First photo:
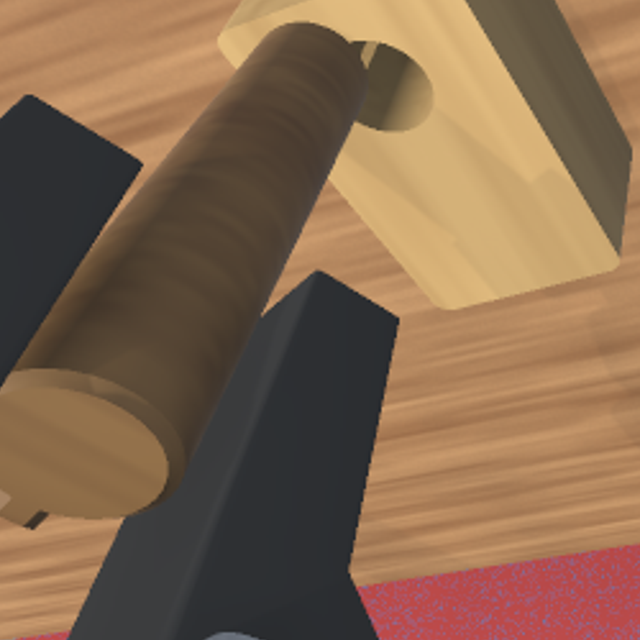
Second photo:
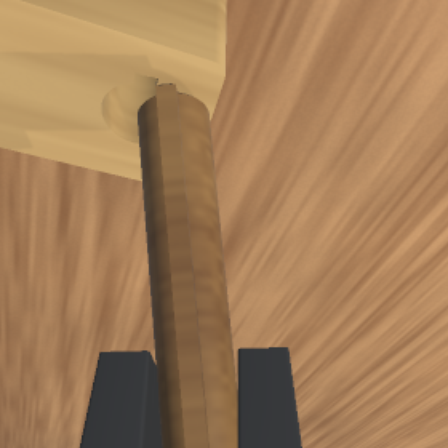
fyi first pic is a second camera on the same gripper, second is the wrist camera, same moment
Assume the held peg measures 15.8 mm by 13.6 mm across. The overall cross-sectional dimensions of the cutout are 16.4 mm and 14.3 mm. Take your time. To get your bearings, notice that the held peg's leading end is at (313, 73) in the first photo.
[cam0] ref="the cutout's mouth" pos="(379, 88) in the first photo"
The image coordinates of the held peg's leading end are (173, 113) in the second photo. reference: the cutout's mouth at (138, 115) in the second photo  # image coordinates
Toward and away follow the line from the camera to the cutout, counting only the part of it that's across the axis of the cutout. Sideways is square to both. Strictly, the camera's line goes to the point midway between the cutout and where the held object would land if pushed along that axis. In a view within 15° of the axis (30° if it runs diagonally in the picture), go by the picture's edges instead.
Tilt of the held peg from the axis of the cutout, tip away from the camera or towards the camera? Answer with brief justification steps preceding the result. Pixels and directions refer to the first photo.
Tip at (313, 73)
50 mm back along its center line: (180, 283)
If it were straight, that would be at (154, 380)
The difference has a component of 83.7 px towards the camera
At about 6.43 px/mm, that's 83.7 / 6.43 = 13.0 mm
Its back end leans asin(13.0 / 50) = 15° that way, so its tip points away from the camera
Answer: away
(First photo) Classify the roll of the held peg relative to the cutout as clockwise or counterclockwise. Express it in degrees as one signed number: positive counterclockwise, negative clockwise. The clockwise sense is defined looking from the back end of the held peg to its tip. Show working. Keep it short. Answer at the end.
Across its tip, its midline runs from (272, 40) to (352, 104)
Matched to the cutout, that would run from (285, 30) to (340, 113)
So it's rolled about 21° counterclockwise
Answer: +21
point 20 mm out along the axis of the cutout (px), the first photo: (337, 186)
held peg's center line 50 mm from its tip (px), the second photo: (195, 367)
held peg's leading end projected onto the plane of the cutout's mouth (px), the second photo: (174, 103)
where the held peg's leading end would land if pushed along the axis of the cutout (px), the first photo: (319, 61)
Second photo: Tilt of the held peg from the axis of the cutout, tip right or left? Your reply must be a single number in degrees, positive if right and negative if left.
-8
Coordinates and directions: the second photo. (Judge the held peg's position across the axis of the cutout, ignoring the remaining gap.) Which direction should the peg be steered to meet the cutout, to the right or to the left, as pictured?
It should be steered to the left.
